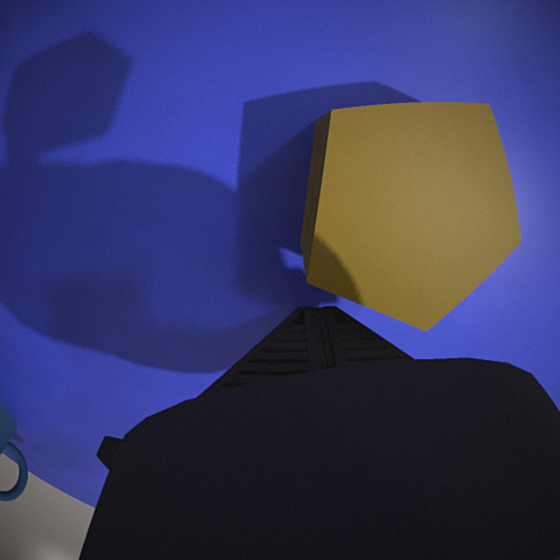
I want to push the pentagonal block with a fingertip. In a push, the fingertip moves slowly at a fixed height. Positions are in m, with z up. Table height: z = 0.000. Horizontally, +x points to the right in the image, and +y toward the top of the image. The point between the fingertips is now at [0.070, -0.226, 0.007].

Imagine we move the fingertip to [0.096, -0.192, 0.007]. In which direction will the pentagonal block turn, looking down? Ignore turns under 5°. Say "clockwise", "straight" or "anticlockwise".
anticlockwise

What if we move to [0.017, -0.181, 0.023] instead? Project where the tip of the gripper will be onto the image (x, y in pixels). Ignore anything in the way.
[102, 199]
